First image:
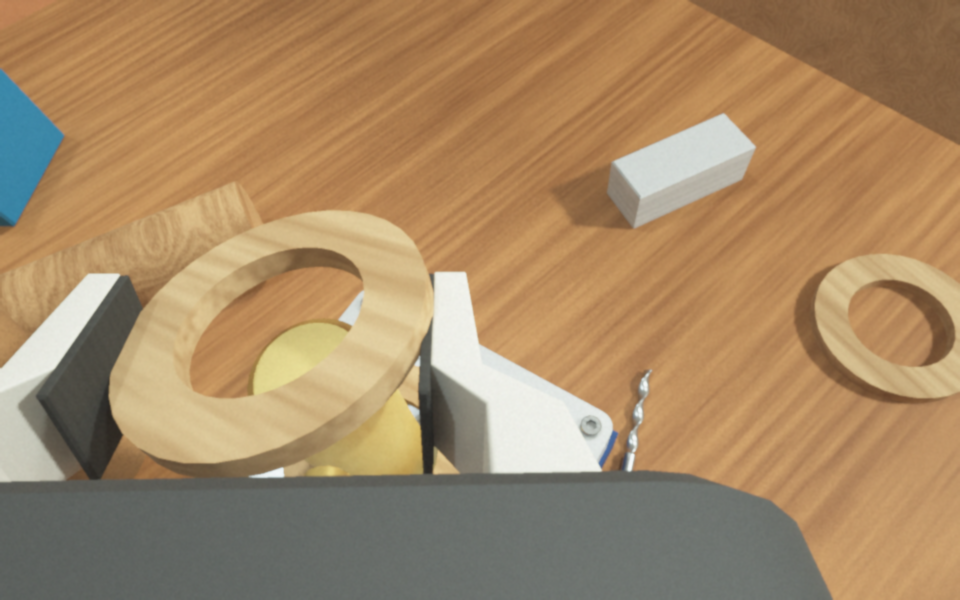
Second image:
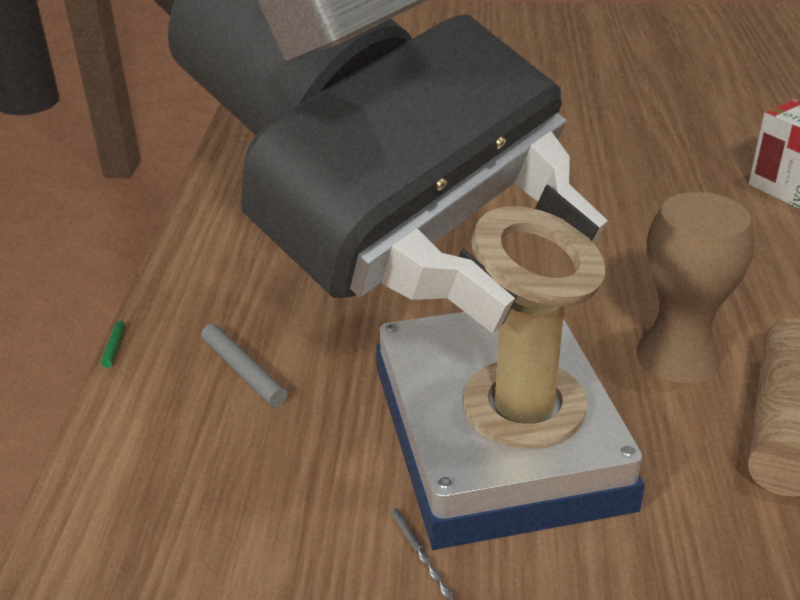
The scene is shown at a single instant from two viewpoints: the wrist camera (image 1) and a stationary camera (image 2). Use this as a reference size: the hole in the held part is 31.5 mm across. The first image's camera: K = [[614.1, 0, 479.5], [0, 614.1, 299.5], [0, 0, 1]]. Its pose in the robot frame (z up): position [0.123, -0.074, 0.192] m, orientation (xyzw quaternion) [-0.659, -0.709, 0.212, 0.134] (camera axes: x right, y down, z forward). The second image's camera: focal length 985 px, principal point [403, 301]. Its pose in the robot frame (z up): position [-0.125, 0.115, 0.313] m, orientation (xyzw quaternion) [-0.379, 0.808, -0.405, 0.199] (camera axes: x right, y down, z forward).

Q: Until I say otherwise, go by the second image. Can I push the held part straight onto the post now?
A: No. Swing the held part's tail end 17 degrees left and 3 degrees farther from the camera, pivoting on its bottom. Then slide it straight on.
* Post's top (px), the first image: [309, 373]
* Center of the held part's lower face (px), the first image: [282, 334]
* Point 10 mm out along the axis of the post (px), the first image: [289, 352]
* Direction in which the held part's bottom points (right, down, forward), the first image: [0.22, 0.68, 0.70]
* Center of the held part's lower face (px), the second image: [536, 259]
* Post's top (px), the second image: [533, 291]
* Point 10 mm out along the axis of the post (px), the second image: [535, 269]
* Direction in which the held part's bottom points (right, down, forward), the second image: [-0.26, 0.72, 0.64]
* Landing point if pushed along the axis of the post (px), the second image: [533, 292]
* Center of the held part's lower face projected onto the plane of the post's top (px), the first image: [313, 370]
